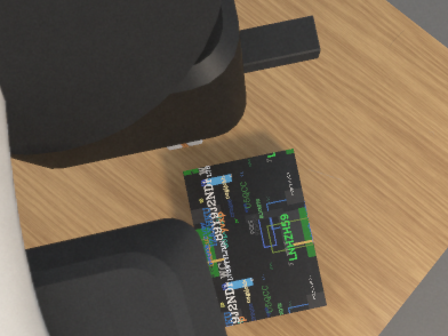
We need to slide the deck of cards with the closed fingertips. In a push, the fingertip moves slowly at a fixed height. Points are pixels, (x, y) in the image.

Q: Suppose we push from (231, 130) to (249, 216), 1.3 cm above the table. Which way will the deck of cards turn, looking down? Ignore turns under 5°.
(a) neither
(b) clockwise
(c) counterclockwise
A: a

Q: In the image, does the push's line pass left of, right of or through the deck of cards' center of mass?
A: Through it

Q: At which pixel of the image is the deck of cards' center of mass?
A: (254, 237)

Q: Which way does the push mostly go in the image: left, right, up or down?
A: down
